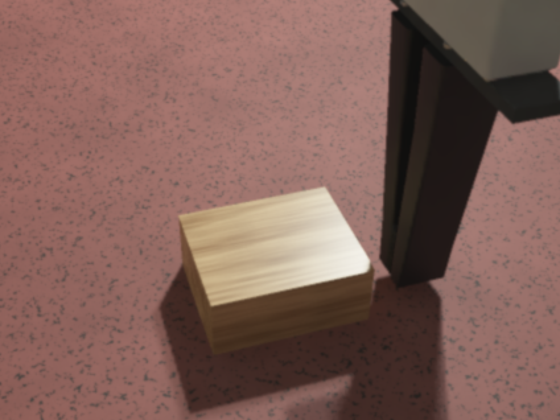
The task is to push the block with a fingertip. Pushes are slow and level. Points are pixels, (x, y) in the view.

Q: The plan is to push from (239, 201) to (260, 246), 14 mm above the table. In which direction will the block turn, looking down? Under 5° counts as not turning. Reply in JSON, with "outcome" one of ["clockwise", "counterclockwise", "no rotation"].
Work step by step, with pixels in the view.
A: In the view, it goes mostly down.
The center of mass is at (272, 266).
The push's line passes through the center of mass.
Pushing down, through the center of mass, slides it with almost no turn.
Answer: {"outcome": "no rotation"}
